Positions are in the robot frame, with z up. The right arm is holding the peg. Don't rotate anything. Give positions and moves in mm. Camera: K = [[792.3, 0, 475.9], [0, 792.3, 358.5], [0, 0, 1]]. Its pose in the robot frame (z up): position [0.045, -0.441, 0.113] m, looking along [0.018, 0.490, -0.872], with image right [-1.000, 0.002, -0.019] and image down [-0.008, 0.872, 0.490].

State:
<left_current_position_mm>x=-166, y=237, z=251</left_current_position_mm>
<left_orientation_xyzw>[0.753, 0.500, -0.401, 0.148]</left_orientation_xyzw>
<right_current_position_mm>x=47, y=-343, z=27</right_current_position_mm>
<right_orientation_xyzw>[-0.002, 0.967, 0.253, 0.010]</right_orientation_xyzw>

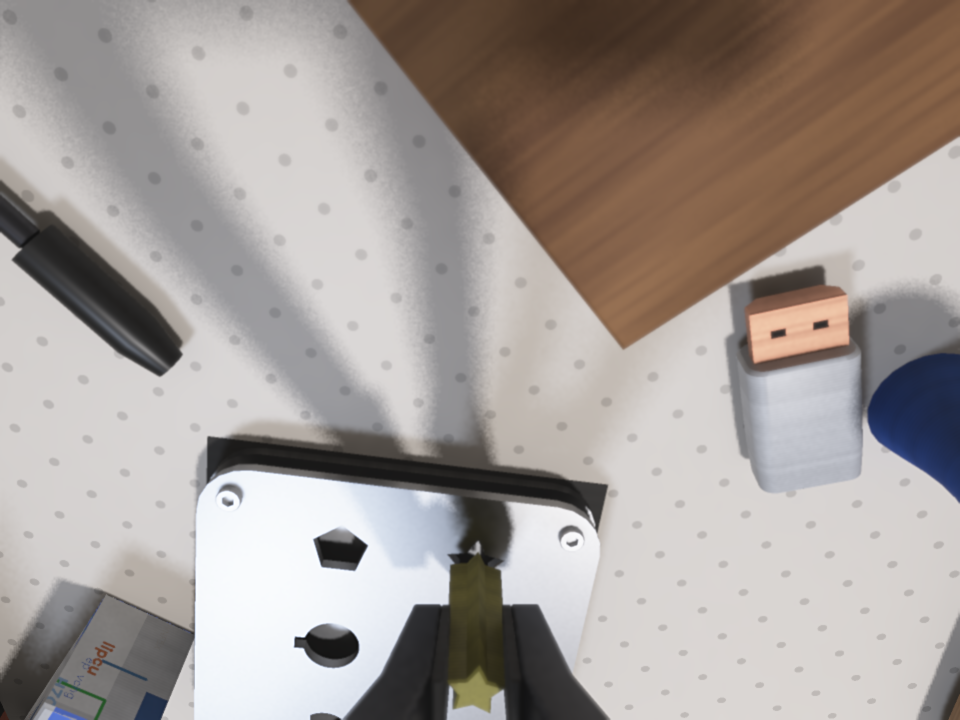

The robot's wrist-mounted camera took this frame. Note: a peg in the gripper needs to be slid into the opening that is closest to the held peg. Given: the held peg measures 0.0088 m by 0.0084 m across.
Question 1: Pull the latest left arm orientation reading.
[0.753, 0.500, -0.401, 0.148]
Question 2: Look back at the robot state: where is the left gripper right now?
x=-166, y=237, z=251
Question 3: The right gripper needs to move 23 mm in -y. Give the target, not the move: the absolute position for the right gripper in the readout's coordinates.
x=47, y=-366, z=27
